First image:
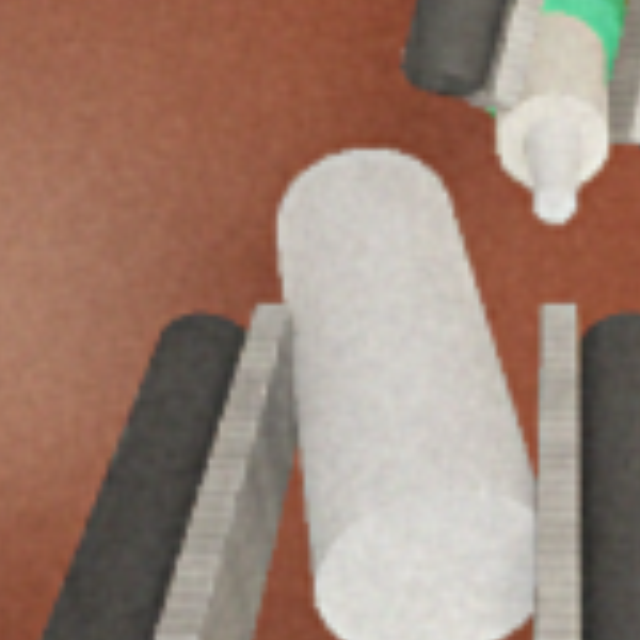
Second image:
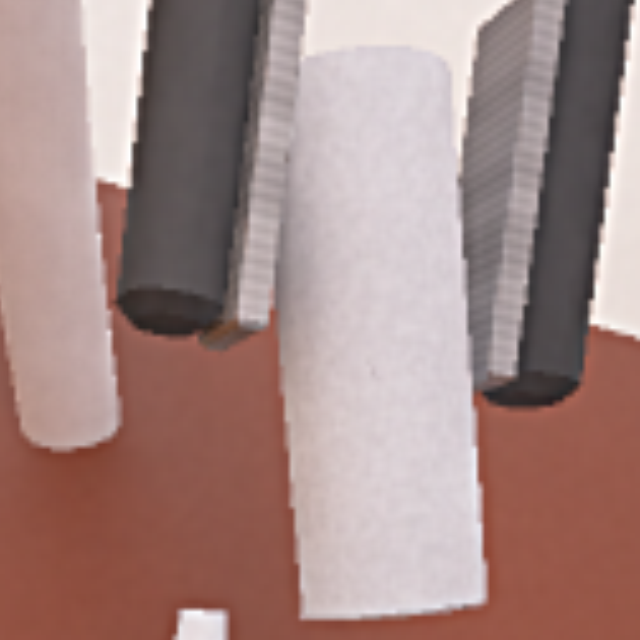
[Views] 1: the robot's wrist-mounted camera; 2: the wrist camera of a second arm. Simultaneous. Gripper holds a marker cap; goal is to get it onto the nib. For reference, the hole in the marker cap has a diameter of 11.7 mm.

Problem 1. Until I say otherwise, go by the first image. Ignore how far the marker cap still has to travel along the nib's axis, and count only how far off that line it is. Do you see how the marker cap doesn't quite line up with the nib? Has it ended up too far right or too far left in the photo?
It's ended up too far left.
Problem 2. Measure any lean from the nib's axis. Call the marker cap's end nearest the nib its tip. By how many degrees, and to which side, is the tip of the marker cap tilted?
11.7° to the left
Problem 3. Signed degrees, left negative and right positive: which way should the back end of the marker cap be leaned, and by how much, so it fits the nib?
-11.7°
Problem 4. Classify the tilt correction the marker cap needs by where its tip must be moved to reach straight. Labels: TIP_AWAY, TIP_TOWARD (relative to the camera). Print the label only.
TIP_TOWARD
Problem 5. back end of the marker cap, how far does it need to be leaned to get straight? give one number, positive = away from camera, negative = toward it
+1.6°
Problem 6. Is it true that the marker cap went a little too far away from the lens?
Yes
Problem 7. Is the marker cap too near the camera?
No
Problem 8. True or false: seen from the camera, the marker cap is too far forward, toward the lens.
False
